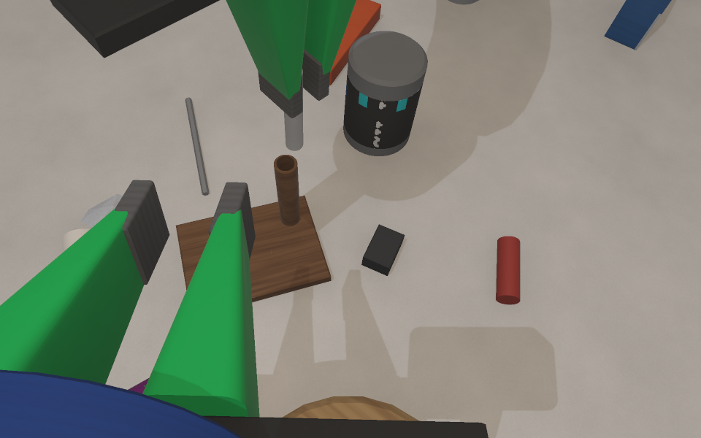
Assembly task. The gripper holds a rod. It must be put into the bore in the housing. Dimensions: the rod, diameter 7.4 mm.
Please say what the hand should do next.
Tilt the rod's top 2° away from the camera, pivoting on its tip. Move the rod 4.5 mm left and 4.1 mm away from the camera. Then slide it straight in.
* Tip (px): (294, 143)
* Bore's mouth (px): (285, 163)
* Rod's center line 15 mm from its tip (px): (293, 120)
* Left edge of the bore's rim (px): (276, 164)
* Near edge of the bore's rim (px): (286, 170)
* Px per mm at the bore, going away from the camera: 1.8
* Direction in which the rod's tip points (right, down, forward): [-0.08, 0.48, 0.87]
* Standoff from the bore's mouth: 18.7 mm
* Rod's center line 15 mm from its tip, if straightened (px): (293, 119)
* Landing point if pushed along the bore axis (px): (295, 170)
